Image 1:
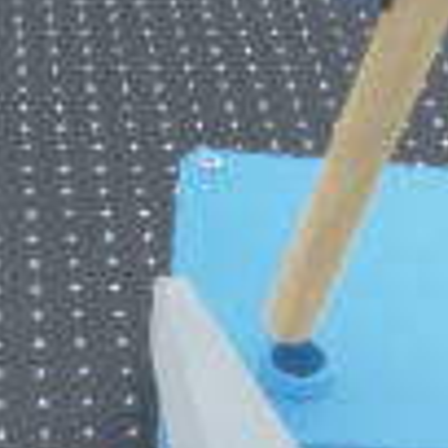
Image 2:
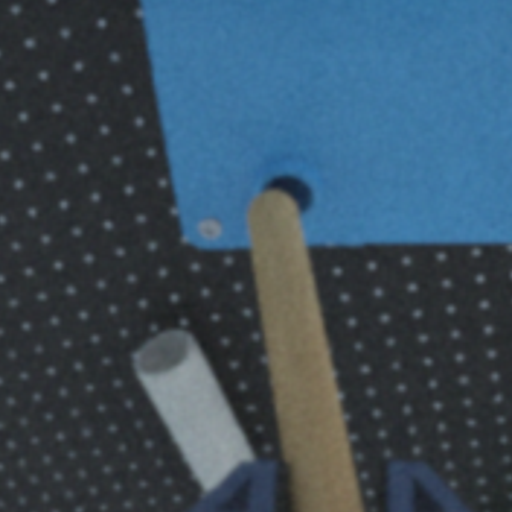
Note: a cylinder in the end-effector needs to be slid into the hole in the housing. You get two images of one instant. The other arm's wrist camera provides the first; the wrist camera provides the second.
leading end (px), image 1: x=284, y=334
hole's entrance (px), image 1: x=298, y=356
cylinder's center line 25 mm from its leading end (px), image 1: x=334, y=213
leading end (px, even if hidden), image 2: x=270, y=202
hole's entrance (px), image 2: x=286, y=198
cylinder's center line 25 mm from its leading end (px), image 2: x=287, y=294
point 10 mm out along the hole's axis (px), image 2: x=282, y=232
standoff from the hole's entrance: 3.0 mm
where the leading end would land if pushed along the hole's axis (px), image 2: x=271, y=192
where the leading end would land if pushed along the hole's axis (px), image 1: x=282, y=348
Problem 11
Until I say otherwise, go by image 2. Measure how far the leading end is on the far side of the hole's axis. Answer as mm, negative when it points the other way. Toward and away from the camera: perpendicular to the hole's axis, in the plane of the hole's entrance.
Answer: -0.9
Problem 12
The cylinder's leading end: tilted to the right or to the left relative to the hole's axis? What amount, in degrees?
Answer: 11 degrees left
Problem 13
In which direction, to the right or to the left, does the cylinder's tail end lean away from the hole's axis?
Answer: right
